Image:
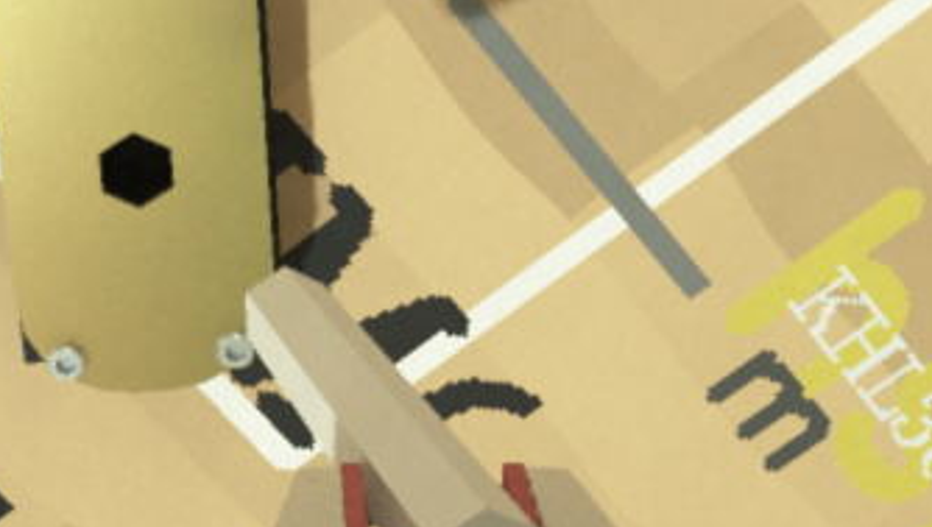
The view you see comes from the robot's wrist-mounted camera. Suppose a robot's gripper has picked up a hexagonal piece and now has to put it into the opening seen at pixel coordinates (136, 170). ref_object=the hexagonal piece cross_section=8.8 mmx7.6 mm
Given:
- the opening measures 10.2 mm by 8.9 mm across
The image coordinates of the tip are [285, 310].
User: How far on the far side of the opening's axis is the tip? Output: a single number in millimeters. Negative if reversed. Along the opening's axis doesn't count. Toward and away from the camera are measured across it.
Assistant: -5.1

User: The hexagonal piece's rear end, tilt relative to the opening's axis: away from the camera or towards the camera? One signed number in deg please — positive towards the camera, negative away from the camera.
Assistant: 8

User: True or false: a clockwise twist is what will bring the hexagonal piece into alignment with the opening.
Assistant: False

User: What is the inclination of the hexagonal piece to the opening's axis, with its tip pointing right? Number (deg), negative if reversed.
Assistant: -12

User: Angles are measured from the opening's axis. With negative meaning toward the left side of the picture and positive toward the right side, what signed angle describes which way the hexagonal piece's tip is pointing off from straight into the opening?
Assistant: -12°
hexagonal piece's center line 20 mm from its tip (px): [347, 390]
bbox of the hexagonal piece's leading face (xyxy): [246, 268, 324, 352]
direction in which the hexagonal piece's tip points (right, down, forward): [-0.24, -0.19, 0.95]
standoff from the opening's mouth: 47.2 mm
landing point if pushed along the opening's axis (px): [259, 125]
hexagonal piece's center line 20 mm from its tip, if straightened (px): [300, 423]
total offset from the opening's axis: 16.1 mm
